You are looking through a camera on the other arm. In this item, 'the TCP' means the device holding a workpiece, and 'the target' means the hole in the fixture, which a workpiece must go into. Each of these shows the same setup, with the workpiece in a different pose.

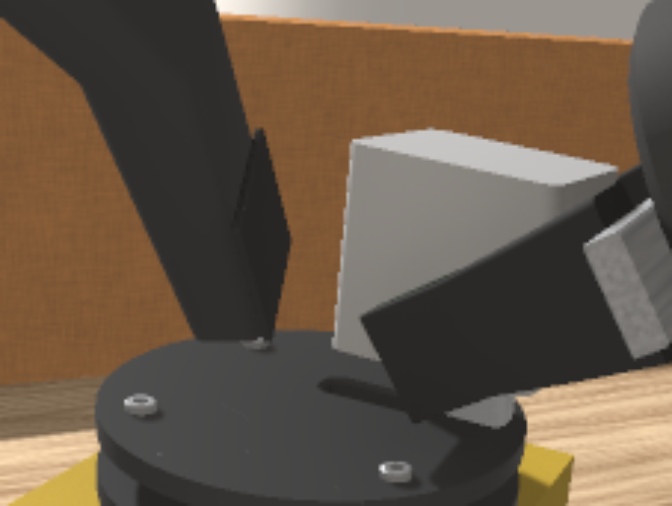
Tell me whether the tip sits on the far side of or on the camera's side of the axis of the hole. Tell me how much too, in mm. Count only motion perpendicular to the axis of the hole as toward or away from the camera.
camera's side, 7.0 mm
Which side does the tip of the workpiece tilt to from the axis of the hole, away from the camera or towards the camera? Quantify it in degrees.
towards, 3.7°
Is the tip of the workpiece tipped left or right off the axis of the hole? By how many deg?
left, 1.3°
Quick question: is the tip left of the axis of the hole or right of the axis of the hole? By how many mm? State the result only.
right, 16.0 mm
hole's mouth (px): (376, 394)
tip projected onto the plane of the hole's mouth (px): (456, 416)

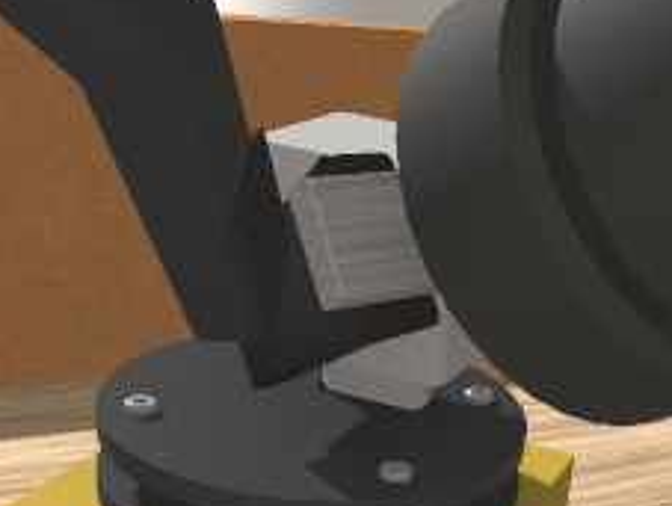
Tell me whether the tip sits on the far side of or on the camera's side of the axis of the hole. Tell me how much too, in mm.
0.0 mm
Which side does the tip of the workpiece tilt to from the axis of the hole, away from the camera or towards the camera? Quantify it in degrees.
0.0°
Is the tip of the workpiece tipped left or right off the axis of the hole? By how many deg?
0.0°
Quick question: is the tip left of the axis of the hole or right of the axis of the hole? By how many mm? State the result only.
0.0 mm
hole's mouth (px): (376, 394)
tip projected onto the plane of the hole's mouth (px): (376, 394)

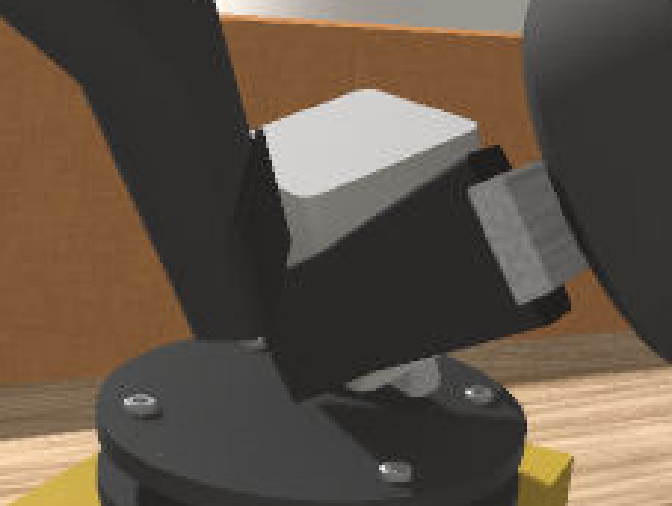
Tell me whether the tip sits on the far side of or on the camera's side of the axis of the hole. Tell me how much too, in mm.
far side, 2.4 mm
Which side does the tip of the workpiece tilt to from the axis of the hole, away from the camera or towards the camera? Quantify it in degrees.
away, 8.8°
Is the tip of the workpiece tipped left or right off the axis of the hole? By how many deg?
right, 16.9°
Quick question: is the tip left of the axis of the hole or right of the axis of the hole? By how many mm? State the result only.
right, 4.7 mm
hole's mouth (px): (376, 394)
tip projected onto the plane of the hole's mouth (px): (400, 392)

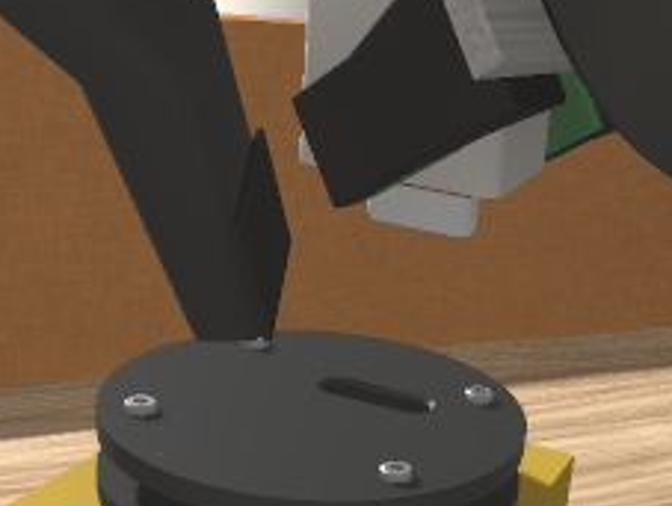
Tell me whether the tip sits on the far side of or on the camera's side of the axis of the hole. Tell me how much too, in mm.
far side, 16.6 mm
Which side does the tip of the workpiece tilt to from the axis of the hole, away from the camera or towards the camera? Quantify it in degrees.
0.0°
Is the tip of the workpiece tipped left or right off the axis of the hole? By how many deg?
0.0°
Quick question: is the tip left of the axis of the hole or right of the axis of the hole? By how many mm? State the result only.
right, 6.2 mm
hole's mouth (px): (376, 394)
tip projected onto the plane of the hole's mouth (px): (409, 366)

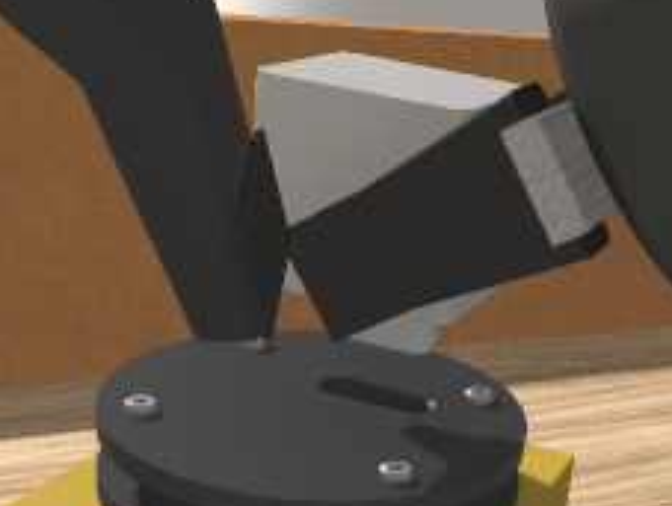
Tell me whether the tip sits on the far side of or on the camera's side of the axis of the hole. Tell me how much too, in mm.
0.0 mm
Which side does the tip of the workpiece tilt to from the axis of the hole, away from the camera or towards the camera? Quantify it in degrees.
0.0°
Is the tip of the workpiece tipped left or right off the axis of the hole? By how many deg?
0.0°
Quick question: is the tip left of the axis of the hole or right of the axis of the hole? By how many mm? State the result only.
0.0 mm
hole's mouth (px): (376, 394)
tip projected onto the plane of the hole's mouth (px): (376, 394)

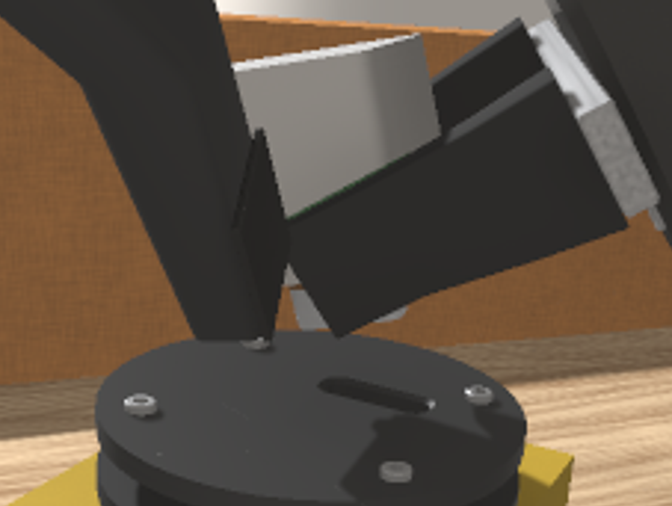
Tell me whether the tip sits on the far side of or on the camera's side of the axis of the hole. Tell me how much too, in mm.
far side, 2.1 mm
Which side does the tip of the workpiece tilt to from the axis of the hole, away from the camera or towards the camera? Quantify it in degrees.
towards, 5.7°
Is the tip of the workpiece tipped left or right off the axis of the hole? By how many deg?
right, 16.2°
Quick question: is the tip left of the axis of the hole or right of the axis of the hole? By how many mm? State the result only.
left, 5.4 mm
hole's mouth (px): (376, 394)
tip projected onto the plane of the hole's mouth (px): (349, 388)

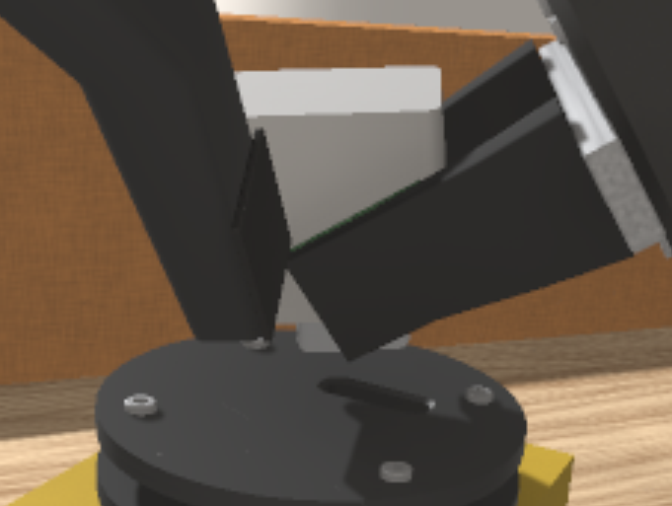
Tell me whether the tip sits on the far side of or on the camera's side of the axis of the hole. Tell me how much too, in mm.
far side, 4.5 mm
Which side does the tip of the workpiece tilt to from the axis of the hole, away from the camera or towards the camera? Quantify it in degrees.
away, 2.9°
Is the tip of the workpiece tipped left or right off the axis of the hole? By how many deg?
right, 8.7°
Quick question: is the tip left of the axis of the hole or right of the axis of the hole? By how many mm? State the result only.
left, 4.8 mm
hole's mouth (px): (376, 394)
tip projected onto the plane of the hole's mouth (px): (352, 384)

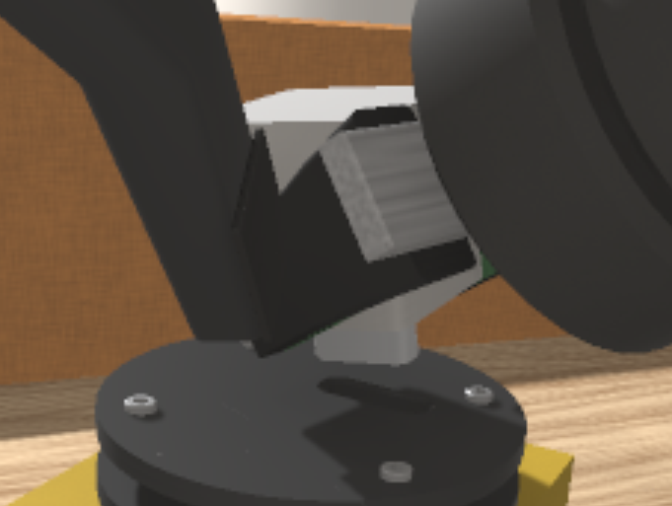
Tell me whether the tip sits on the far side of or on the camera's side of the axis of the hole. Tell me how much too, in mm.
far side, 5.0 mm
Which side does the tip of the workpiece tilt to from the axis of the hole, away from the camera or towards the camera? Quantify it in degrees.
towards, 2.0°
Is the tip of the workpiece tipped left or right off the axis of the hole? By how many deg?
right, 12.6°
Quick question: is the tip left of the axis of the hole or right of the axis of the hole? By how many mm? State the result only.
left, 2.2 mm
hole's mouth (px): (376, 394)
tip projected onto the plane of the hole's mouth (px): (365, 384)
